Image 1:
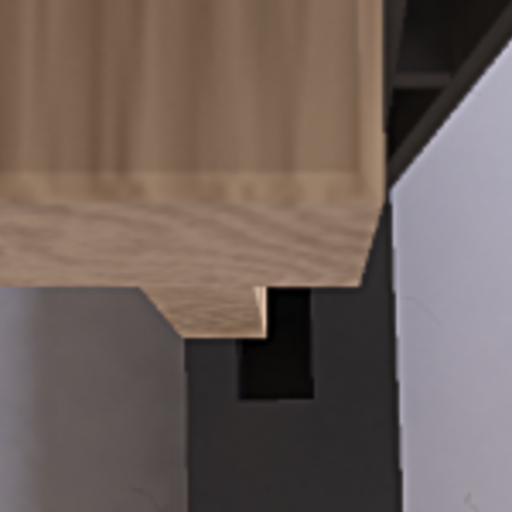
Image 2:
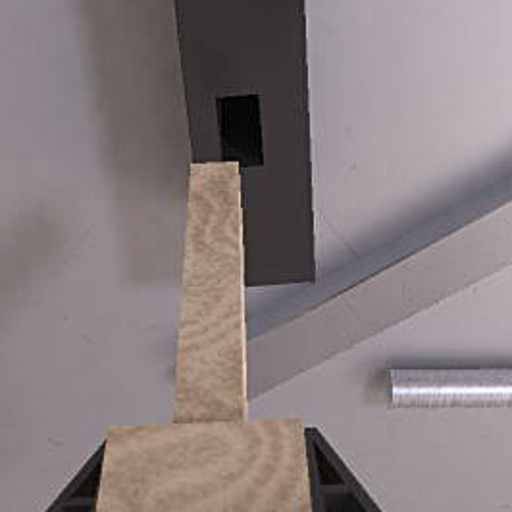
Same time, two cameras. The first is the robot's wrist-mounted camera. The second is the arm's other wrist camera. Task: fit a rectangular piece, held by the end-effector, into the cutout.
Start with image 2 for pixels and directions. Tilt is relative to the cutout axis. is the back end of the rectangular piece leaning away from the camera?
yes
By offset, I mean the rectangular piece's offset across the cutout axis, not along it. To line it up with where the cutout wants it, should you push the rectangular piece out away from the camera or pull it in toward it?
Push out
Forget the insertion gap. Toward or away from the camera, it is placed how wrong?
Too much toward the camera
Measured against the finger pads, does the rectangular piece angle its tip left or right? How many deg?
right, 1 degree
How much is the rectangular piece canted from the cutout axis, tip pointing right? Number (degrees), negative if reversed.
1
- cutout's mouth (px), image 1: [273, 332]
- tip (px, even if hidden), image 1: [225, 261]
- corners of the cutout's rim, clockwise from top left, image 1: [234, 267], [309, 265], [313, 399], [237, 401]
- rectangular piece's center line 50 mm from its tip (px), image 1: [192, 167]
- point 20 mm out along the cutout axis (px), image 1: [273, 307]
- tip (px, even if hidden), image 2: [217, 199]
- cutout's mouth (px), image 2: [240, 132]
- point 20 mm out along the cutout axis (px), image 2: [242, 171]
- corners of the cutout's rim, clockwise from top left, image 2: [215, 97], [259, 93], [264, 165], [222, 169]
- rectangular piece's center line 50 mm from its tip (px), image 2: [214, 376]
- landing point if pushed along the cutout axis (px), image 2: [217, 124]
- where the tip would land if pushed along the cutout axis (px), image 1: [235, 315]
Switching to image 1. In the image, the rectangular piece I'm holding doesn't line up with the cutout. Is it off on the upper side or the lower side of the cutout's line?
upper
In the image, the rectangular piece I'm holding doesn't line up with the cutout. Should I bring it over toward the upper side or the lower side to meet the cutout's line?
lower
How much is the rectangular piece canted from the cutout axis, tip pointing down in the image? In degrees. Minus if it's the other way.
-3
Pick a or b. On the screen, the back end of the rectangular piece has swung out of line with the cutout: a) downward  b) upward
a
